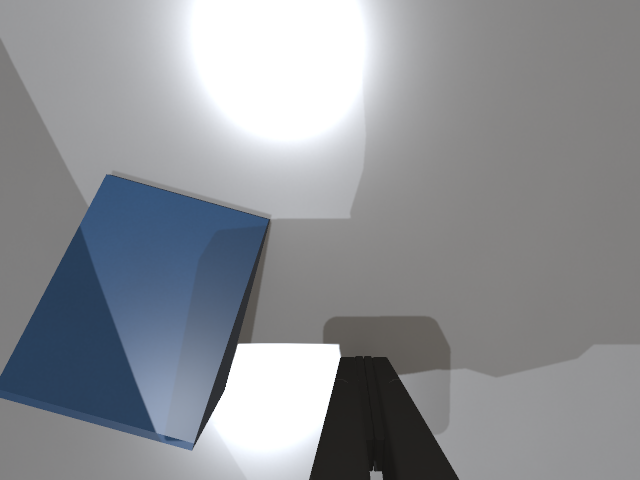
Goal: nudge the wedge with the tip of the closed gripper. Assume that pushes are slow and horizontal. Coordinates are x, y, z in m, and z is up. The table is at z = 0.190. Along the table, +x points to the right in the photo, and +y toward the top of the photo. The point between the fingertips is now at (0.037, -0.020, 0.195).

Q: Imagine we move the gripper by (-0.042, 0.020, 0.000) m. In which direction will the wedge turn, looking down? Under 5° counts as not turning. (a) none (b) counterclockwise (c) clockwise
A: b

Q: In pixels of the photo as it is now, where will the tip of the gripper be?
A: (223, 303)
